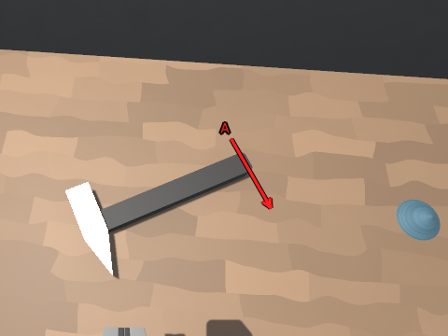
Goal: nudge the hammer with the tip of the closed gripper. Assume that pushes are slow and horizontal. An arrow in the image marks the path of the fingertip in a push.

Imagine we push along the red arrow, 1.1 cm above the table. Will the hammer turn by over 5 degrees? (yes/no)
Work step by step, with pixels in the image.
The push goes from (231, 139) to (270, 207).
In the image, it goes mostly down.
The center of mass is at (100, 219).
The push's line passes right of the center of mass.
Pushing down, right of the center of mass, turns it clockwise.
Answer: yes
